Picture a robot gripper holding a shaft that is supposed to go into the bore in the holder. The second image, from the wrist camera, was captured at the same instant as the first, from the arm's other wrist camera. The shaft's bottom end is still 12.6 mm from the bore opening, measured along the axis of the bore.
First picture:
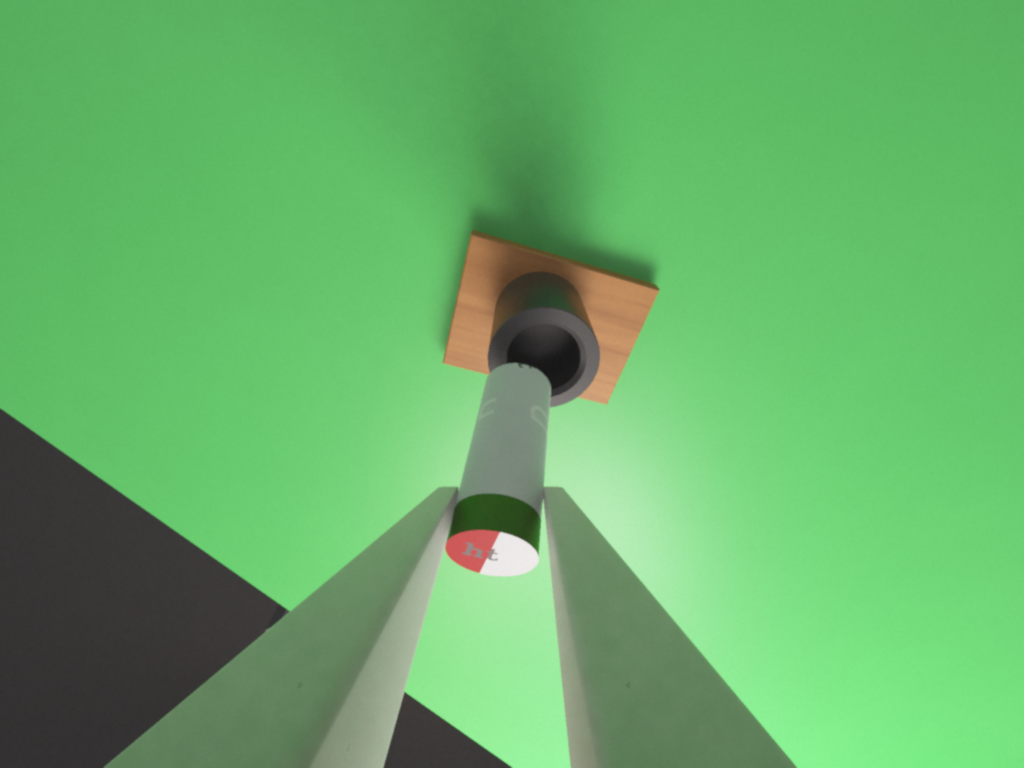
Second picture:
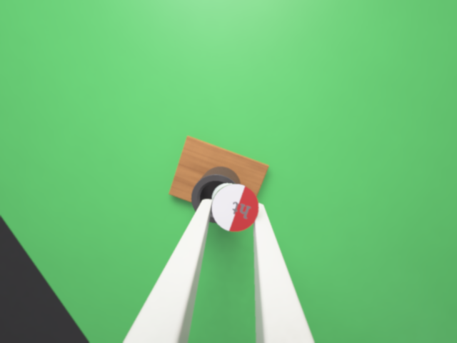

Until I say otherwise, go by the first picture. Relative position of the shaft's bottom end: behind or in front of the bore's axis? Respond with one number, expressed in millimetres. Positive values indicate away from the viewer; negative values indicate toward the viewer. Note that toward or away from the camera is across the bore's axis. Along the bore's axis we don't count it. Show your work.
The first picture: tip at [517, 389], bore at [543, 361]
The second picture: tip at [227, 198], bore at [216, 199]
Let g be the gap along the axis, d the offset away from the first picture's camera, and s the offset to the right in the first picture
s ≈ -10.2 mm
In the first picture it looks 9.1 mm out along the axis: 0.45 g + 0.89 d + 0.06 s = 9.1
In the second picture it looks -3.5 mm out along the axis: 0.3 g - 0.91 d + 0.3 s = -3.5
Solving: g = 12.5 mm, d = 4.6 mm
So: 4.6
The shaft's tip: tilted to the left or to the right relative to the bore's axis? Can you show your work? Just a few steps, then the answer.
Tip at [517, 389]
50 mm back along its center line: [499, 507]
If it were straight, that would be at [516, 482]
The difference has a component of 20.6 px to the left
At about 3.64 px/mm, that's 20.6 / 3.64 = 5.7 mm
Its rear end leans asin(5.7 / 50) = 7° that way, so its tip points to the right
So: Right
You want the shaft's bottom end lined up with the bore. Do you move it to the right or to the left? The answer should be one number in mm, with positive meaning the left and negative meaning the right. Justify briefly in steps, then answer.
Tip at [517, 389], bore at [543, 361]
Gap along the axis ≈ 12.6 mm
Pushed straight in, it lands at [518, 373]
Its miss has a component of 26.2 px to the left
Scale that way ≈ 2.57 px/mm
Offset = 26.2 / 2.57 = 10.2 mm
So: -10.2
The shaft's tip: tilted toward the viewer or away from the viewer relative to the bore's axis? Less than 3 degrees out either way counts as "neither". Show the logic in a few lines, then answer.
If it were straight, the shaft would be seen about 30° from end-on
It's seen about 43° from end-on
Its rear end leans 43 - 30 = 13° away from the viewer, so its tip points toward the viewer
So: Toward
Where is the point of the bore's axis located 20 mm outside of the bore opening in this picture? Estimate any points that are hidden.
[546, 386]
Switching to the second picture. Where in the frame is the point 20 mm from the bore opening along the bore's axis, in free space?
[213, 206]
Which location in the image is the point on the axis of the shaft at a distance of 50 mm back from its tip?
[233, 205]
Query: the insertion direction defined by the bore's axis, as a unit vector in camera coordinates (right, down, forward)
[0.05, -0.19, 0.98]
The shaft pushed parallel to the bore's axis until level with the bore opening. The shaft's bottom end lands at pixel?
[228, 194]
